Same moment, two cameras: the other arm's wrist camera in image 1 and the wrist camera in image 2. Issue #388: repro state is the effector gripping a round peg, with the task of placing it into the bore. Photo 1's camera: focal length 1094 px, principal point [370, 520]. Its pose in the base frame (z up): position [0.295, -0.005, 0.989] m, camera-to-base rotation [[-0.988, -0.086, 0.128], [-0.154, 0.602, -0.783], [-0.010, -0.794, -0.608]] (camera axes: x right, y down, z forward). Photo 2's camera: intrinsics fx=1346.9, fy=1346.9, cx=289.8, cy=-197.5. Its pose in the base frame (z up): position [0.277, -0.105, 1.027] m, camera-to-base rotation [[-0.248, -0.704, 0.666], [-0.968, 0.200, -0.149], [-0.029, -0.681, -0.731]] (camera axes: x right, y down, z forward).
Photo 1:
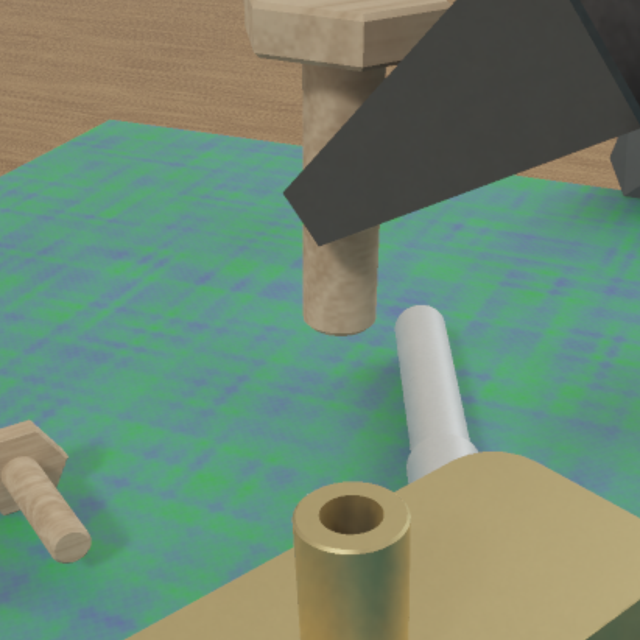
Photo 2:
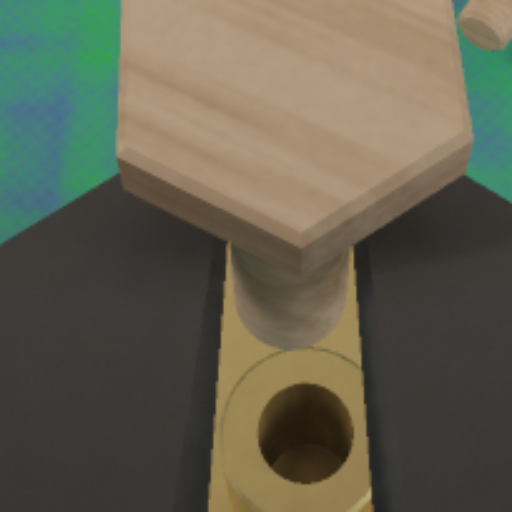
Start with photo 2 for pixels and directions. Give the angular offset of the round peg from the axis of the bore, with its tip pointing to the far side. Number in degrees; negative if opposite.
+2

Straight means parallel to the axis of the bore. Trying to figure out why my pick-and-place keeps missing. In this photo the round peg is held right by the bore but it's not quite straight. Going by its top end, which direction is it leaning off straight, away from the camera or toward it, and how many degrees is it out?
Toward the camera, 2°

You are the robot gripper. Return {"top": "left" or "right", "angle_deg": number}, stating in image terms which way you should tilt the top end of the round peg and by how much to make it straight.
{"top": "left", "angle_deg": 2}

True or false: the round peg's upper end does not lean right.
false

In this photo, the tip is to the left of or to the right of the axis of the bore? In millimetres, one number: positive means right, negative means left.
0

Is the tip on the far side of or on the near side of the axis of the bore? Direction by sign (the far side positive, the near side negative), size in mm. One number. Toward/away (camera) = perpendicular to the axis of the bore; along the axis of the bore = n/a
+1

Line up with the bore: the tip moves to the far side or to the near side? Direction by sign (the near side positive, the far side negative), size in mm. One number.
+1

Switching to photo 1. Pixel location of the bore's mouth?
[351, 514]

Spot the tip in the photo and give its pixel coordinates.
[339, 322]

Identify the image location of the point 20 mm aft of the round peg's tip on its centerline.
[342, 138]

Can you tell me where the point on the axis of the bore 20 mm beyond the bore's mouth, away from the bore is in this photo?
[347, 374]

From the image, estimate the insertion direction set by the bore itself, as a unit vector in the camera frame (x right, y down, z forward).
[0.01, 0.79, 0.61]

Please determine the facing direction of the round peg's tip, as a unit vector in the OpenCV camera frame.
[-0.03, 0.80, 0.60]

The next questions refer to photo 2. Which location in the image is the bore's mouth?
[305, 432]

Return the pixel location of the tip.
[290, 295]

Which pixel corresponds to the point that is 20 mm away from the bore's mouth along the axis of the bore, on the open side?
[300, 341]

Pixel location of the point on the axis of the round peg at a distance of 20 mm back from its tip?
[290, 169]

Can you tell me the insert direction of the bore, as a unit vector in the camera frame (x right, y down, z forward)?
[0.03, 0.68, 0.73]

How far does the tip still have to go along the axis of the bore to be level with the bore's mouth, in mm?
27 mm

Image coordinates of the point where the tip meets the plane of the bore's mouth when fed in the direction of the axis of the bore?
[299, 424]

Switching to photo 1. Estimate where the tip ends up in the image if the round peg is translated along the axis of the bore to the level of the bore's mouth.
[345, 515]
